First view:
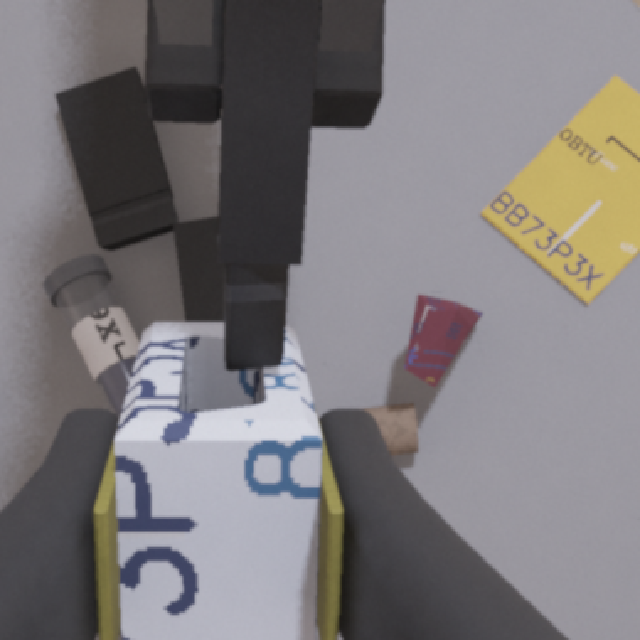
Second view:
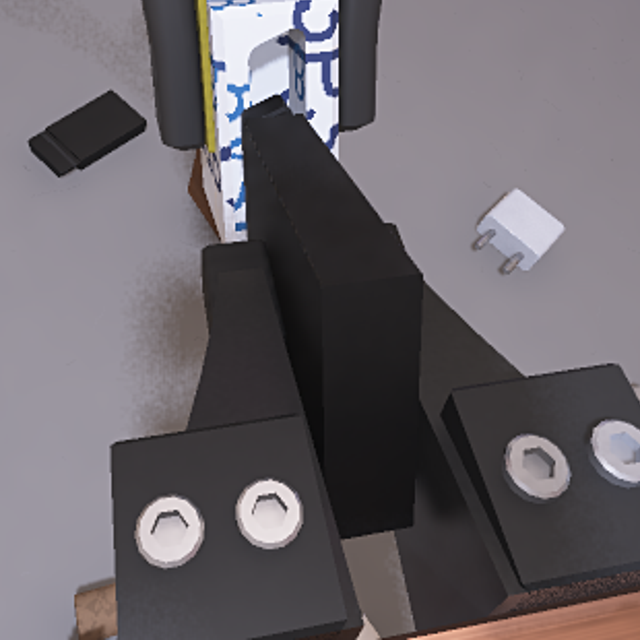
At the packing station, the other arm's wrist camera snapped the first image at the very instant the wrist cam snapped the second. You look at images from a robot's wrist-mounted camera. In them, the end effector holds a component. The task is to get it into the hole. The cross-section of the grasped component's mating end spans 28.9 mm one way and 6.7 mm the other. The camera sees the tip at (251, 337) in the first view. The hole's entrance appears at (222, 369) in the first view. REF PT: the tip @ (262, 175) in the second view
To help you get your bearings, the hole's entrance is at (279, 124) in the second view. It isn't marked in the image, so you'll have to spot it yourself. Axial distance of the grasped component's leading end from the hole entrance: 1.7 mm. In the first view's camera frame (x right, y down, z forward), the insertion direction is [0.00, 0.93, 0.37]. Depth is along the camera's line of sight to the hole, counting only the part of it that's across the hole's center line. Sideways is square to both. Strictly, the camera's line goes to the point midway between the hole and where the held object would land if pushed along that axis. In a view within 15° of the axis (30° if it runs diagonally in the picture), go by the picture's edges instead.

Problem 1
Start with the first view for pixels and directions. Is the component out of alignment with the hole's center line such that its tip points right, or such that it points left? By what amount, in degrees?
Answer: left, 2°
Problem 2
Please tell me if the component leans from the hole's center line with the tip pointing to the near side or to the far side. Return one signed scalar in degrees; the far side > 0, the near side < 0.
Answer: 1
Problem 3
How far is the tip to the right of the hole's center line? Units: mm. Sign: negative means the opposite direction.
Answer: 3.4
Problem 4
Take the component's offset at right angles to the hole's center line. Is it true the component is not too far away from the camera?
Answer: No
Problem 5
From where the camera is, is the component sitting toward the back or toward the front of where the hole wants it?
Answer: back
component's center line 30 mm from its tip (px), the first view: (263, 74)
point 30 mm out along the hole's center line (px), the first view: (222, 93)
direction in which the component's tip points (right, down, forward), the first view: [-0.03, 0.92, 0.39]
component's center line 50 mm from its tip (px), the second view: (347, 363)
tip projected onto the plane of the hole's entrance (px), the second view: (260, 171)
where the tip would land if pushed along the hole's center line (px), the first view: (251, 351)
